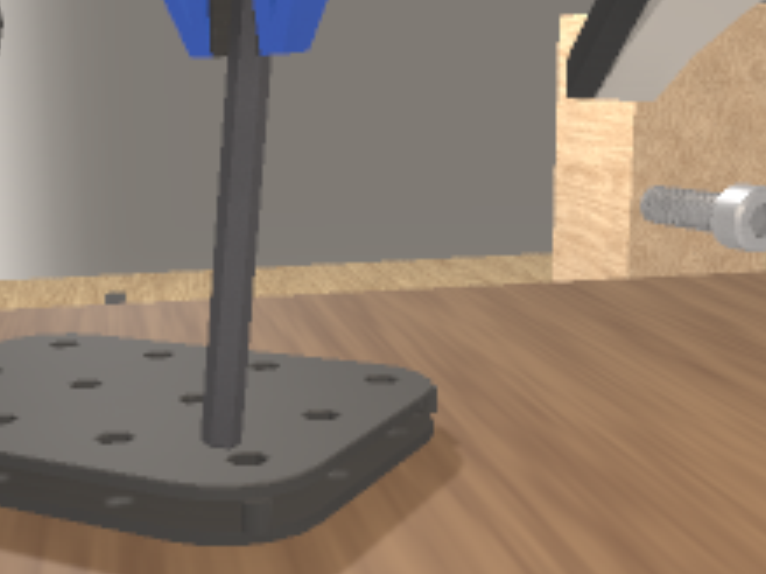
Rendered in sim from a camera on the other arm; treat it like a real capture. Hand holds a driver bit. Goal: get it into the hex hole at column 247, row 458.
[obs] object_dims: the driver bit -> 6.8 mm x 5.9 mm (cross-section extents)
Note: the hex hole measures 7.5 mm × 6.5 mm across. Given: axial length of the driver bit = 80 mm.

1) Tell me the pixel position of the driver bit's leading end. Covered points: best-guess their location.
(220, 443)
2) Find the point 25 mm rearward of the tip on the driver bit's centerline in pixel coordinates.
(231, 296)
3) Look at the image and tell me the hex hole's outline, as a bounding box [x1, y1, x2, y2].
[227, 452, 267, 464]
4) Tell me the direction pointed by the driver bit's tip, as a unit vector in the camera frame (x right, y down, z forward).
[-0.06, 0.98, 0.21]
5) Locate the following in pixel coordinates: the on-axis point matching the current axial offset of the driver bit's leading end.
(246, 420)
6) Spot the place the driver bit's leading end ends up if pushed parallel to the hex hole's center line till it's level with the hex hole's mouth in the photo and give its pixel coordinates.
(222, 483)
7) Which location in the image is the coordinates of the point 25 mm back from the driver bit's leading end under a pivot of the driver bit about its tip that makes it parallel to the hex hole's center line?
(215, 296)
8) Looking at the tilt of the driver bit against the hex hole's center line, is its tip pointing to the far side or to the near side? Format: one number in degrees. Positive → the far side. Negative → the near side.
-1
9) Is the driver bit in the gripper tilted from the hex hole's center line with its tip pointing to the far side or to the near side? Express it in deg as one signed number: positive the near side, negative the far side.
+1
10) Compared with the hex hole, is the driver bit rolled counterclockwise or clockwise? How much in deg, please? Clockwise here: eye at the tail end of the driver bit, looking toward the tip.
Hard to tell from this view: probably between 31° clockwise and 9° counterclockwise. I'd look again from closer, or from another side.
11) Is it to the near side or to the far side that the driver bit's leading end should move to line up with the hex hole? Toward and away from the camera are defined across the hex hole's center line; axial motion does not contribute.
Far side
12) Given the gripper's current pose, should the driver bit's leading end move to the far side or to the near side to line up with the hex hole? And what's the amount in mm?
13 mm to the far side
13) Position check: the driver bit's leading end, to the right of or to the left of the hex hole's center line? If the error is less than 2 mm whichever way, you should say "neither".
Left
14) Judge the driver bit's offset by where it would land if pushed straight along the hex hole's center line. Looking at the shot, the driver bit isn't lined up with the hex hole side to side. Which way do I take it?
Right
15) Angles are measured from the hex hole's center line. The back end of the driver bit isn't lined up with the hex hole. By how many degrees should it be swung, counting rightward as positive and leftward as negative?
-6°
